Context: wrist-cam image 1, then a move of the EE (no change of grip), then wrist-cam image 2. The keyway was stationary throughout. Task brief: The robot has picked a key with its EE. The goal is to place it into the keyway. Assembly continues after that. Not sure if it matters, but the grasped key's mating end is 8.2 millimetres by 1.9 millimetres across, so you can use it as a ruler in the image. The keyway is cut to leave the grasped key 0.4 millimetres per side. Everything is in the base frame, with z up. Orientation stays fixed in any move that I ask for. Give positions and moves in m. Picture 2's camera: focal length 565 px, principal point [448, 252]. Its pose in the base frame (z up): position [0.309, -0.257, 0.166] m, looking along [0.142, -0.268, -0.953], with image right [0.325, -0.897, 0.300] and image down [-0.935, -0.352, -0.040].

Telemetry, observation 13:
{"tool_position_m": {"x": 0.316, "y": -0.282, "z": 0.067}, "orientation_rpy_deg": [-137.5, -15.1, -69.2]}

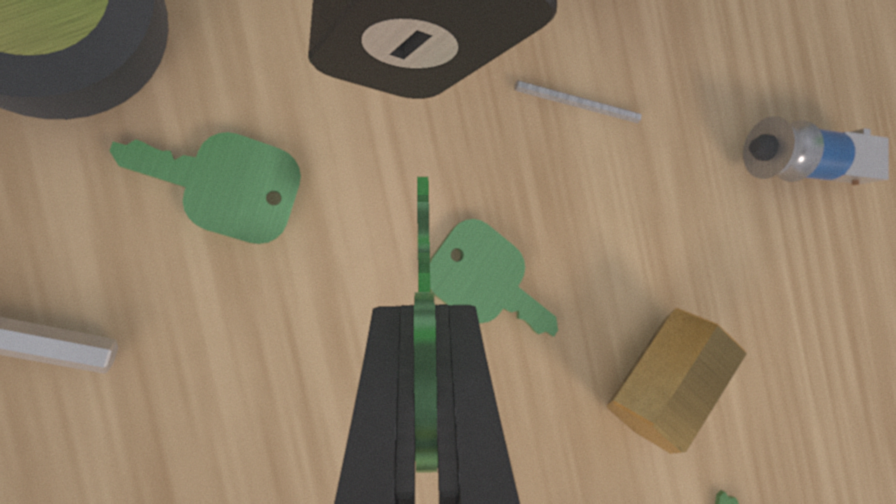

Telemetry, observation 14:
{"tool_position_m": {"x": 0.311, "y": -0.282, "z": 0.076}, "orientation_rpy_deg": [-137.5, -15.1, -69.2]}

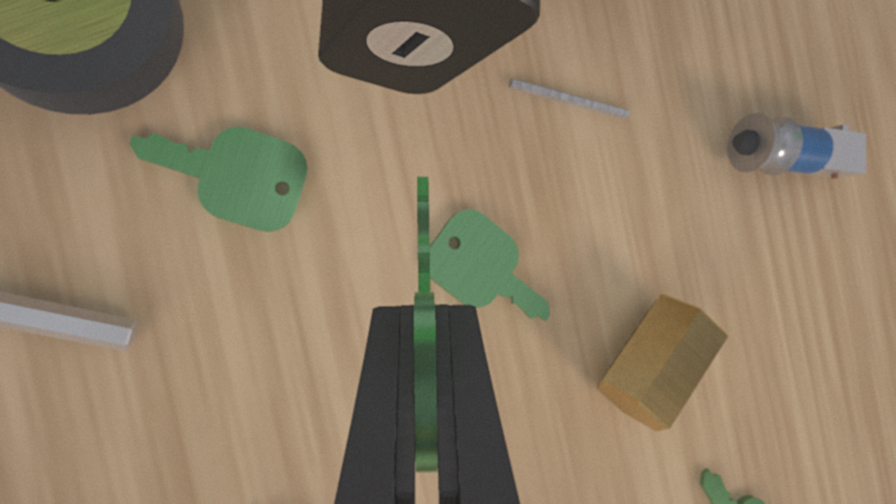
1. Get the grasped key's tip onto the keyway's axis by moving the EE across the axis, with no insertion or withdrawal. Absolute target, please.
{"x": 0.310, "y": -0.279, "z": 0.077}
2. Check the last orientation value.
[-137.5, -15.1, -69.2]
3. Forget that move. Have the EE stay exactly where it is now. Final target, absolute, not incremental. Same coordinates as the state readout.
{"x": 0.311, "y": -0.282, "z": 0.076}
